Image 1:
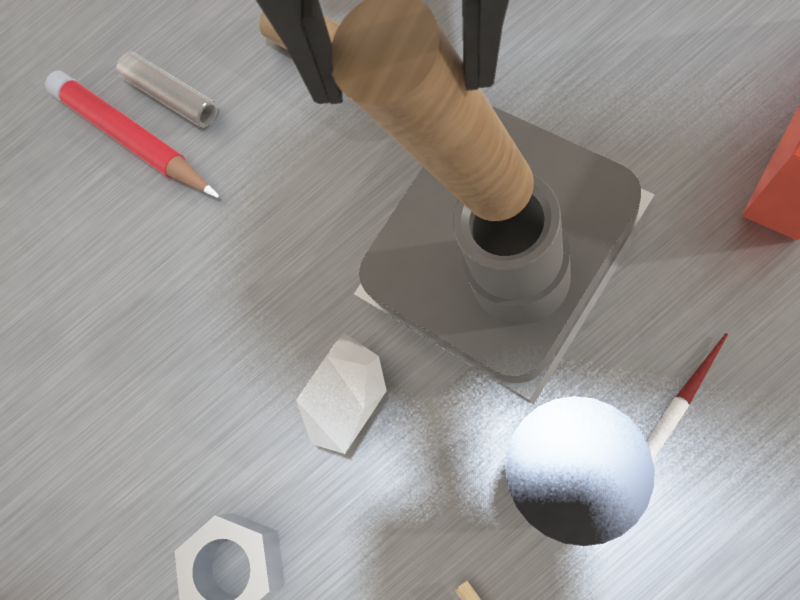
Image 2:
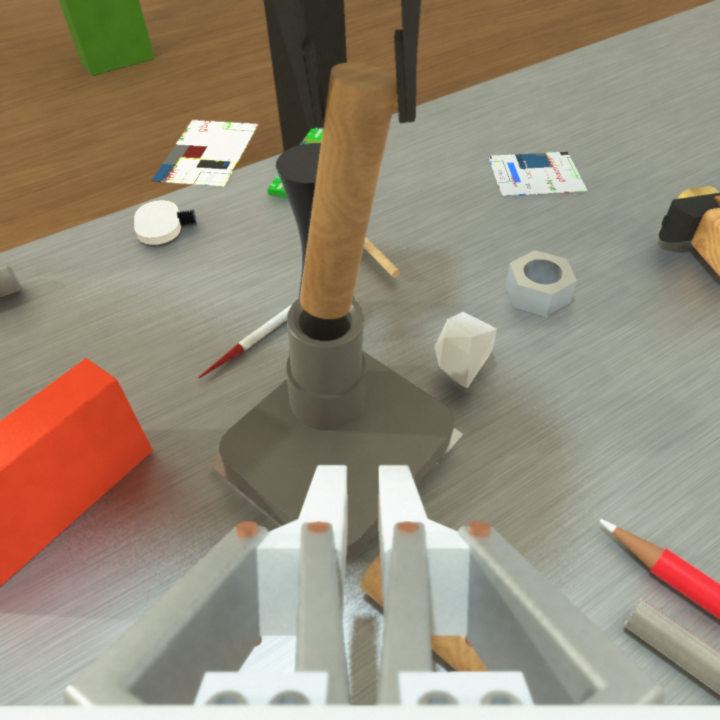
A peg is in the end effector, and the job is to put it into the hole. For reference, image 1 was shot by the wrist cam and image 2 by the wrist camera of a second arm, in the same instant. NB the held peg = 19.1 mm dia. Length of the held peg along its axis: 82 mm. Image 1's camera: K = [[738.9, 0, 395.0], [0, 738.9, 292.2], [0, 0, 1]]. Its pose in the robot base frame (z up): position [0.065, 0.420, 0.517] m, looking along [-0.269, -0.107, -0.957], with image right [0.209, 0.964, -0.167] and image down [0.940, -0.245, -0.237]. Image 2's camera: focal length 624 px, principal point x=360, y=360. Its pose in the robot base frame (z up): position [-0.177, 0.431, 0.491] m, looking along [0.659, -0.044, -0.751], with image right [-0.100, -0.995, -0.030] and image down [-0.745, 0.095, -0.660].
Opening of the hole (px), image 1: x=505, y=218
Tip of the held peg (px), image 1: x=497, y=185
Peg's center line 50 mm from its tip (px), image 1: x=441, y=118
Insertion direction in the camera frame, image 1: [0.23, 0.28, 0.93]
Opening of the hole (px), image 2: x=325, y=317
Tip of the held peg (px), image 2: x=325, y=301
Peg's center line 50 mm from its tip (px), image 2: x=347, y=180
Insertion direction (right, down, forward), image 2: [-0.03, 0.62, 0.78]
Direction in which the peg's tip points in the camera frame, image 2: [-0.17, 0.70, 0.69]
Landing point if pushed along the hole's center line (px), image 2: x=325, y=325
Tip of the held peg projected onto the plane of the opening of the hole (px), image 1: x=502, y=204
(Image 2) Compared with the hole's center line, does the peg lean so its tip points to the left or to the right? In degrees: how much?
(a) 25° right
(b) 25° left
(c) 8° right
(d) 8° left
d
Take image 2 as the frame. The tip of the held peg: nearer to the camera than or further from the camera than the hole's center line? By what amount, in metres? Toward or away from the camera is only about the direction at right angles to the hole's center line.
Nearer, 0.004 m
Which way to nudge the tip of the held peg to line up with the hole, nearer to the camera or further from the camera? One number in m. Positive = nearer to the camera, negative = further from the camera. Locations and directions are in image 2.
-0.004
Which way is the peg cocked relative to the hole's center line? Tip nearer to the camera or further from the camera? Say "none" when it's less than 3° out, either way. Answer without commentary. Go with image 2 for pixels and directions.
Nearer
